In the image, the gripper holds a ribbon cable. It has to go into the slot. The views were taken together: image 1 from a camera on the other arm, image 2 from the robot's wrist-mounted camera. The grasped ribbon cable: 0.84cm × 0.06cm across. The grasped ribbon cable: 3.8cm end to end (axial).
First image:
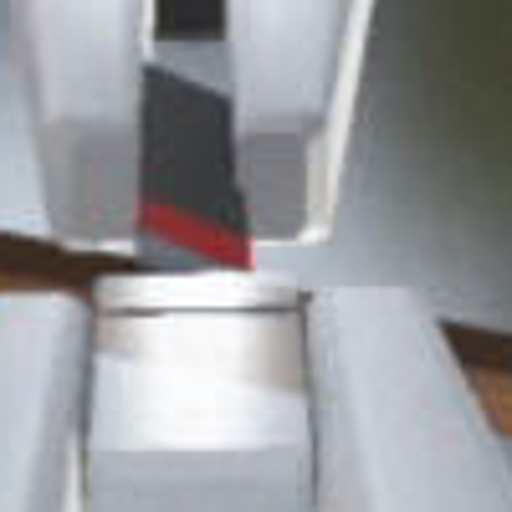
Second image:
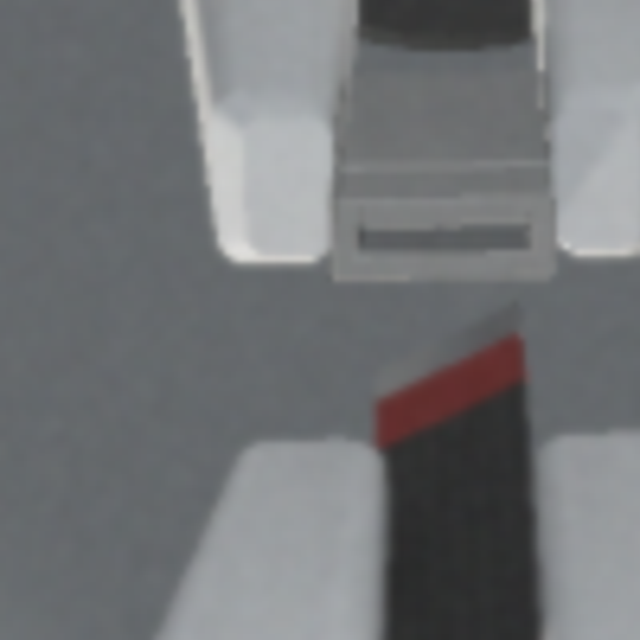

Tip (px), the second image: [448, 340]
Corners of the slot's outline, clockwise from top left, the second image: [358, 229], [527, 226], [527, 252], [359, 255]
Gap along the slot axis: 9 mm
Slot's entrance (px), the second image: [443, 241]
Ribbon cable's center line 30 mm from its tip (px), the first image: [191, 120]
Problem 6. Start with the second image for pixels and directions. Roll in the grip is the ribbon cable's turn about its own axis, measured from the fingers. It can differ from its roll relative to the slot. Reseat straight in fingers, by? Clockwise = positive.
+26°
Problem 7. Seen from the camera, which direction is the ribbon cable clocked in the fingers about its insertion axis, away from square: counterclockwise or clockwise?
counterclockwise
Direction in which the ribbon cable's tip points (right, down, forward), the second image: [-0.02, -0.28, 0.96]
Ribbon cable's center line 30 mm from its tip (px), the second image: [454, 603]
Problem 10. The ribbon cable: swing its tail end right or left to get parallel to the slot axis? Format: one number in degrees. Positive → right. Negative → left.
-1
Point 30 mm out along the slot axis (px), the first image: [198, 135]
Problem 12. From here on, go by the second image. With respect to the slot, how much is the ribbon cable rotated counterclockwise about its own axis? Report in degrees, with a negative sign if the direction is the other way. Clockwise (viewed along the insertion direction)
+26
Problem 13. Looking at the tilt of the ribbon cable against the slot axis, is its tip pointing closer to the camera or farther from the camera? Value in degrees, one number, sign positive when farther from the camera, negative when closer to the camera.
0
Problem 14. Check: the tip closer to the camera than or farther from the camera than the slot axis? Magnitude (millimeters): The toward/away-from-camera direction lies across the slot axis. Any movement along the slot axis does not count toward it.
Farther, 2 mm
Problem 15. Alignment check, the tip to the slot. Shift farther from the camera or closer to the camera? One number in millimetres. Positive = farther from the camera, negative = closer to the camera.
-2
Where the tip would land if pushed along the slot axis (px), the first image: [195, 341]
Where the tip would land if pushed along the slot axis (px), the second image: [448, 278]
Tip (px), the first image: [195, 282]
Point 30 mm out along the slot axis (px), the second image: [441, 472]
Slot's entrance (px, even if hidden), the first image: [198, 308]
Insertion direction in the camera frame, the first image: [0.01, 0.29, -0.96]
